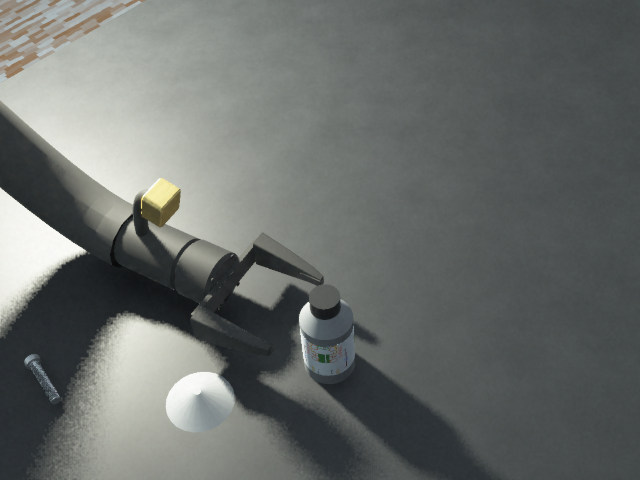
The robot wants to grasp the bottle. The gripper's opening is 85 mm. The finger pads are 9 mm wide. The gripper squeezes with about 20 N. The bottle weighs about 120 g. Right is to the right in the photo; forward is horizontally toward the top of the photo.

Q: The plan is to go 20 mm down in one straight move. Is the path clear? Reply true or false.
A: false
